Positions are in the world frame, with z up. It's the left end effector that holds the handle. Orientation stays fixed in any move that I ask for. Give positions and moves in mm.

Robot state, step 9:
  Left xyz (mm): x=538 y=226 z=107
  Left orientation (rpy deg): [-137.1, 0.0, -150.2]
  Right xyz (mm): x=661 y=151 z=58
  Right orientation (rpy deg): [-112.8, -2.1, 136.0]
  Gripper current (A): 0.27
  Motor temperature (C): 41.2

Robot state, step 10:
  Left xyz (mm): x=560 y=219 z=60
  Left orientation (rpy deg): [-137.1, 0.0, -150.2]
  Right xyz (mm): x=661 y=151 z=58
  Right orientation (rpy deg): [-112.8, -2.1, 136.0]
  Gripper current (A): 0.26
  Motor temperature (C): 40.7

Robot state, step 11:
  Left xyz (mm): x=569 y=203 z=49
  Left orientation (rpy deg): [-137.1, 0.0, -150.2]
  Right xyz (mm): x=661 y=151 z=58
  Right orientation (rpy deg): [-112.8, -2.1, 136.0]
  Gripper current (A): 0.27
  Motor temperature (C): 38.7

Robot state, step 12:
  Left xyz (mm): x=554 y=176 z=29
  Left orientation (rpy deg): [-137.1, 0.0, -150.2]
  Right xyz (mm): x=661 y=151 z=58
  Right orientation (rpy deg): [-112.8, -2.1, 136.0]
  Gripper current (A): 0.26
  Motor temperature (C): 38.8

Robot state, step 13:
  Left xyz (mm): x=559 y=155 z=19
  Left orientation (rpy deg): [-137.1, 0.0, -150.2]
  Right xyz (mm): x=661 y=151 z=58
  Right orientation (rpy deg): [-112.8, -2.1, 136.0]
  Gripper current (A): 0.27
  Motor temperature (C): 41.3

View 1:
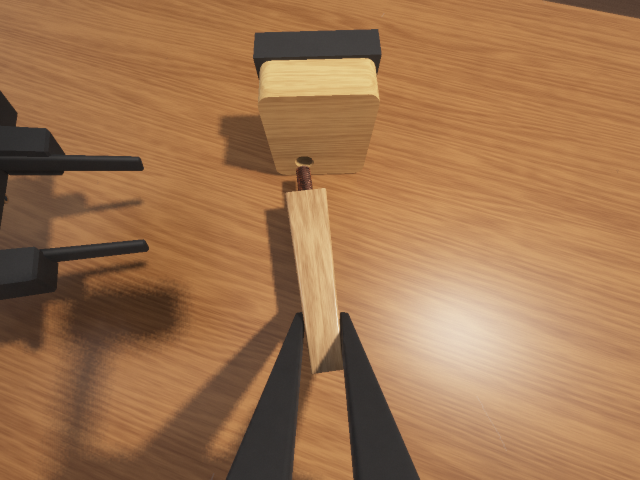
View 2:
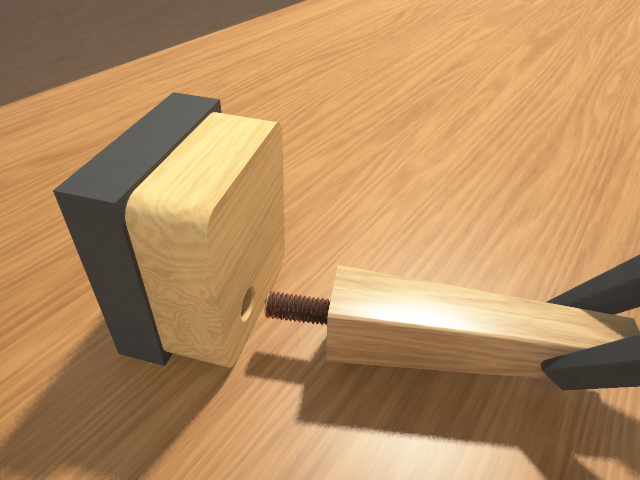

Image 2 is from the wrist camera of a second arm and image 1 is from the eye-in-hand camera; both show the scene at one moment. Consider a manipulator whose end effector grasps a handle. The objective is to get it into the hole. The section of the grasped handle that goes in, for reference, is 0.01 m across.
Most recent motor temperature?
41.3 C

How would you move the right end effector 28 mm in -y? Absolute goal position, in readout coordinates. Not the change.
x=661 y=123 z=58

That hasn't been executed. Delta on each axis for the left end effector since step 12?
x=5 y=-21 z=-10
